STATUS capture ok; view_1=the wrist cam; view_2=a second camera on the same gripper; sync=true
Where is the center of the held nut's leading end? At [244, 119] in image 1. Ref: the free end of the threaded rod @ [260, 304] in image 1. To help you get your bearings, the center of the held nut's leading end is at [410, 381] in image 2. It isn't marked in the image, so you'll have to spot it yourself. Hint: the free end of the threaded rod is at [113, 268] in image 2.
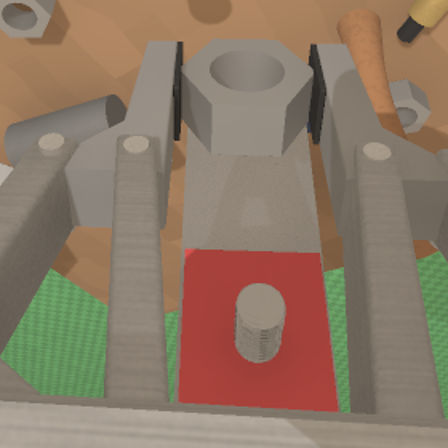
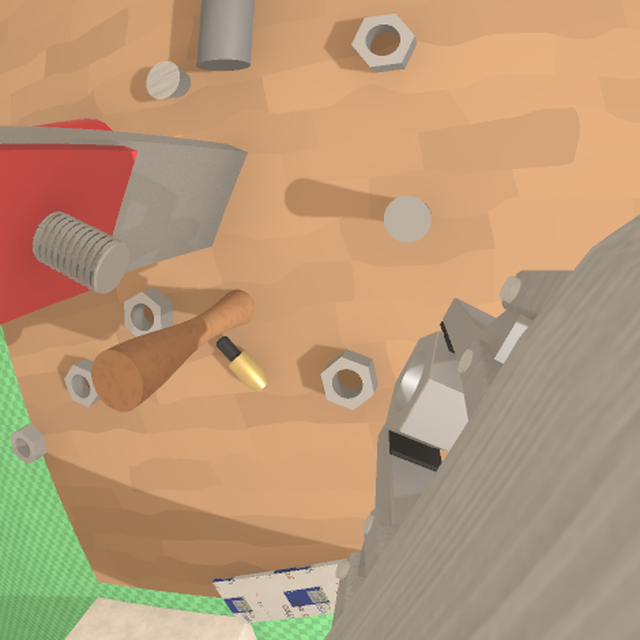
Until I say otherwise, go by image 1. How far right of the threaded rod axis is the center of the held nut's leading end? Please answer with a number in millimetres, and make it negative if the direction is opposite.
-8.1
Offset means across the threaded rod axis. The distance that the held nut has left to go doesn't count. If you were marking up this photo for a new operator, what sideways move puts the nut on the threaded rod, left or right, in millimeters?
Right, 8.1 mm
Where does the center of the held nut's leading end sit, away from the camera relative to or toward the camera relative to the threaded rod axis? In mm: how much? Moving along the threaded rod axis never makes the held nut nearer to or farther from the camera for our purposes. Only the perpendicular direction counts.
away, 1.6 mm
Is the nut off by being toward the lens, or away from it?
Away from the lens, 1.6 mm.
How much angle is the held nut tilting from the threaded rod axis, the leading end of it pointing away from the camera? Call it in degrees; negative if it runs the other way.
-10
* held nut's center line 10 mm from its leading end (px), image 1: [246, 83]
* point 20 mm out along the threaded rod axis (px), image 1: [264, 272]
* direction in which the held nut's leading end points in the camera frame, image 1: [0.03, 0.83, 0.55]
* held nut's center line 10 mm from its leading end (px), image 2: [445, 396]
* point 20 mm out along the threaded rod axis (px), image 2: [170, 298]
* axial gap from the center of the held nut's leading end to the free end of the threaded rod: 85.1 mm
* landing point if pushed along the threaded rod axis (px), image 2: [125, 241]
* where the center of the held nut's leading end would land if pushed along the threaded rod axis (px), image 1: [235, 296]
